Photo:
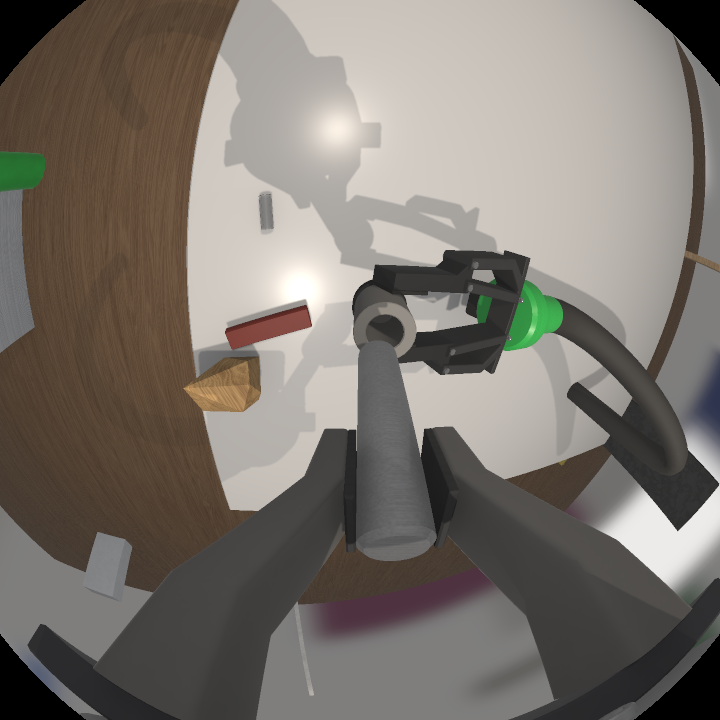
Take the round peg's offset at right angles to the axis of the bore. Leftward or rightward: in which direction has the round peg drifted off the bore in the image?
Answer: Leftward
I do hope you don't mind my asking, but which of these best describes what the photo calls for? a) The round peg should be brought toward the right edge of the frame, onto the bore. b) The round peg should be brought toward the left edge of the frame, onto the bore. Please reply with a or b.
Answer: a
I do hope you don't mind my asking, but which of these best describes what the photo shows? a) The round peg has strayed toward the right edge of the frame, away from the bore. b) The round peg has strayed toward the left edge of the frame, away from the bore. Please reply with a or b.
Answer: b
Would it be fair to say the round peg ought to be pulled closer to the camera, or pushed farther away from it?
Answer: pulled
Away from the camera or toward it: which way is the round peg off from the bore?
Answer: away
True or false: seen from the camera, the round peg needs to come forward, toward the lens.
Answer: True
